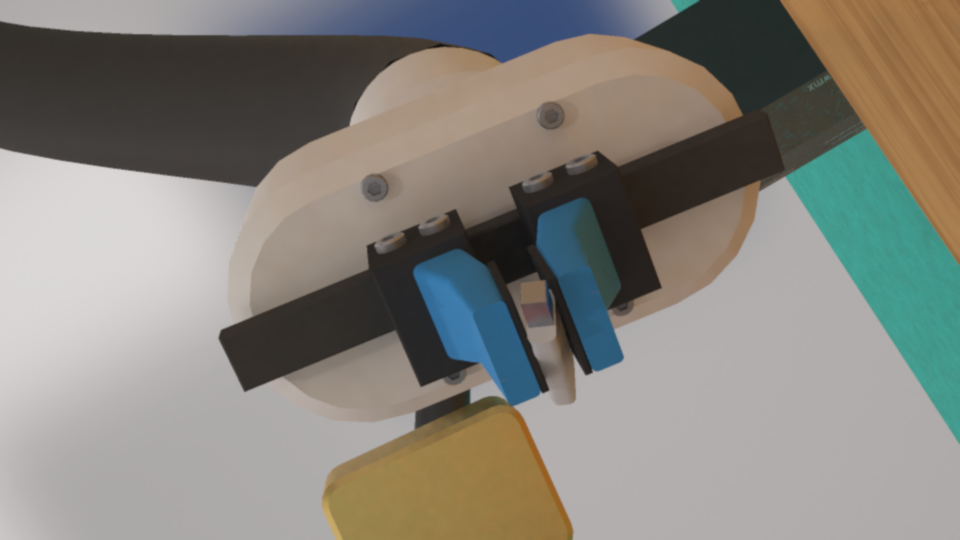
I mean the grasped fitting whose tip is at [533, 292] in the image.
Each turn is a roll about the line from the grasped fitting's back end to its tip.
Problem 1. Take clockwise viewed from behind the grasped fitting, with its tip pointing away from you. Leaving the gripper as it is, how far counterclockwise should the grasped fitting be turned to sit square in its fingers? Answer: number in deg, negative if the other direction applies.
-19

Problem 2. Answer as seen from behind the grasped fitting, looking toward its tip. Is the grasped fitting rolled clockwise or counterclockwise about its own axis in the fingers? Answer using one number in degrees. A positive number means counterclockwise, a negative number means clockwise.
19

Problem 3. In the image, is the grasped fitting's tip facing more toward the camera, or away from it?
toward

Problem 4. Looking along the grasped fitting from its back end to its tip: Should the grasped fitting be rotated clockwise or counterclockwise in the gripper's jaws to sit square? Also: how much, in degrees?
clockwise, 19 degrees
